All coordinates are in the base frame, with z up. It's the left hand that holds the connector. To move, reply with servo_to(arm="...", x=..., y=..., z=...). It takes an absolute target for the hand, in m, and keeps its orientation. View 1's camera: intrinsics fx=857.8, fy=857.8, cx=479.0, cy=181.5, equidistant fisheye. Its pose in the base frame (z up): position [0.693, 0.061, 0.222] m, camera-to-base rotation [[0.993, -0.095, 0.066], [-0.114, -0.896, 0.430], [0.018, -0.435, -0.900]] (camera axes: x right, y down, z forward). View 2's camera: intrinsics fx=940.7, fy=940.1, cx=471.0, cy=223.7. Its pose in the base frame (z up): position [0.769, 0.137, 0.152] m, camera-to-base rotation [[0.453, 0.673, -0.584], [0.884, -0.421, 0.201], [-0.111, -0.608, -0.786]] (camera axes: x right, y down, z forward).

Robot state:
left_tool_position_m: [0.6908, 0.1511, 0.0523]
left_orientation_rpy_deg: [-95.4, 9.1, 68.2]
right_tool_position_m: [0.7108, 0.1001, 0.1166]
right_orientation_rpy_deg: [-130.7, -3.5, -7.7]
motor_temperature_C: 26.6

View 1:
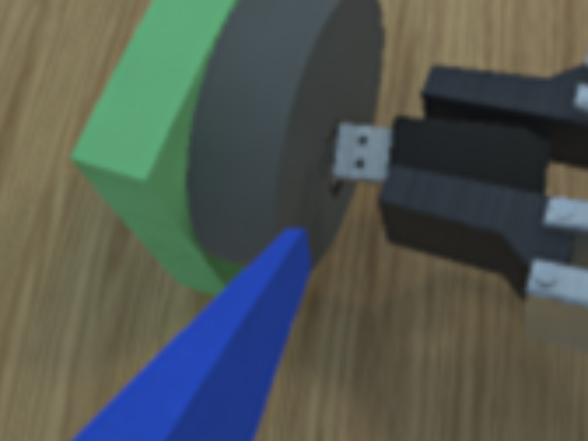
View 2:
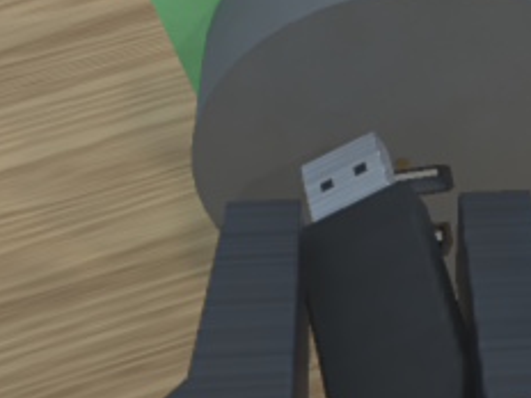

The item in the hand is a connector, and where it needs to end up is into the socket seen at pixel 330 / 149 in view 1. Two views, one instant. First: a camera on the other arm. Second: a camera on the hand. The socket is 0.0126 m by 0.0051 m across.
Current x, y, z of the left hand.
[0.6908, 0.1511, 0.0523]
